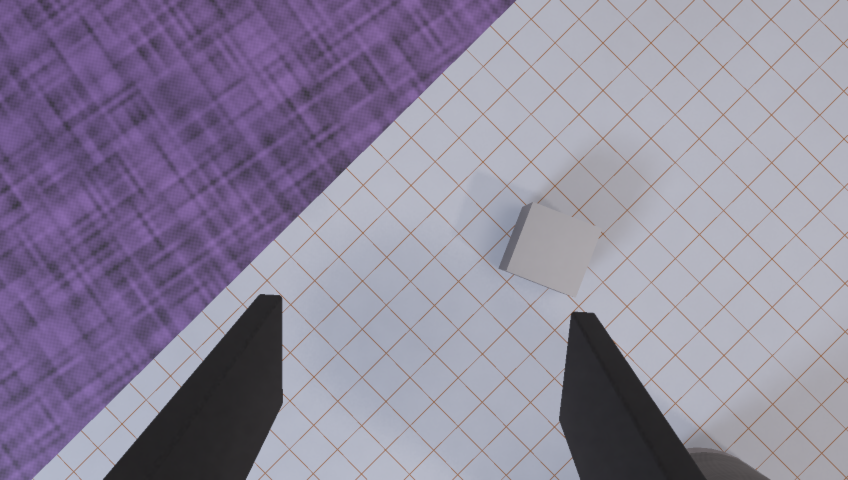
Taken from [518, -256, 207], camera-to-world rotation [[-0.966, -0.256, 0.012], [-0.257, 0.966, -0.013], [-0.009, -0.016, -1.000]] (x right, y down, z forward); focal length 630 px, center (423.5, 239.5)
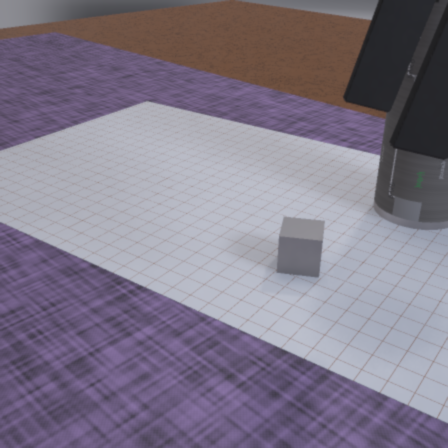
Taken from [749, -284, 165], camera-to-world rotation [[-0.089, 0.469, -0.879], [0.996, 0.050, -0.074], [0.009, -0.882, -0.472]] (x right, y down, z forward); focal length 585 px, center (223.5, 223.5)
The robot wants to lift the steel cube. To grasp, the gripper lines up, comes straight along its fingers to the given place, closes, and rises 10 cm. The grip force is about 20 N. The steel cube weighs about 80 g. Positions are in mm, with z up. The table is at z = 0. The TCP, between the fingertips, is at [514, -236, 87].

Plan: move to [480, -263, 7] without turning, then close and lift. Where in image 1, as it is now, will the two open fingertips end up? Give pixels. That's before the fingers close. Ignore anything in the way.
[469, 254] and [636, 264]

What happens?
It's held firmly, and lifts cleanly.

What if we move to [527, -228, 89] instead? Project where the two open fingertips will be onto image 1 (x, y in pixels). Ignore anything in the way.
[202, 374] and [486, 390]

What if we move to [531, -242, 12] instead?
[294, 279] and [464, 289]
